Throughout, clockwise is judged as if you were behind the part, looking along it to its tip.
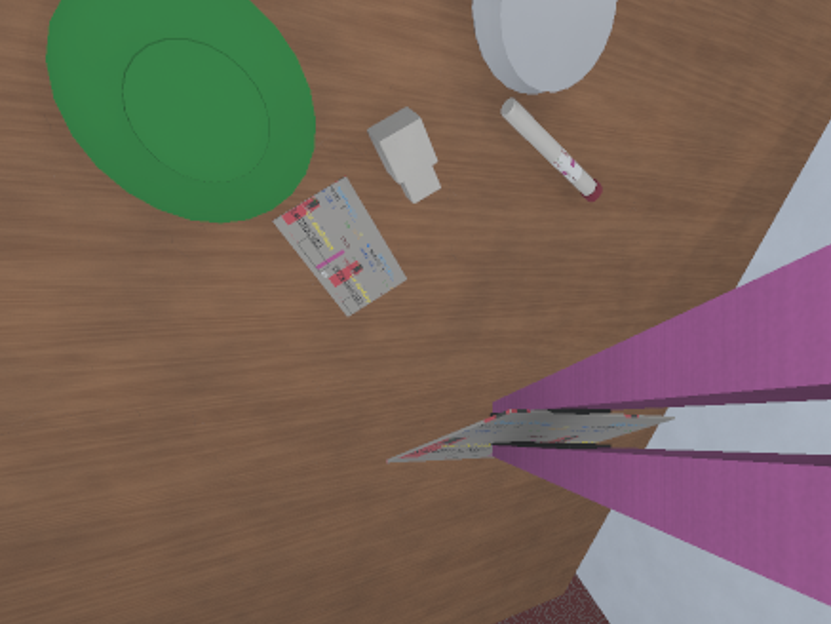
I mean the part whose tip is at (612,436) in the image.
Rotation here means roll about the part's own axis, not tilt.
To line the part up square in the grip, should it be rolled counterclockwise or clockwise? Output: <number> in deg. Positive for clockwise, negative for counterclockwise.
15

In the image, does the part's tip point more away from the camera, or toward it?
Away

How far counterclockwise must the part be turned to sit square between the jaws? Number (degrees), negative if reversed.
-15
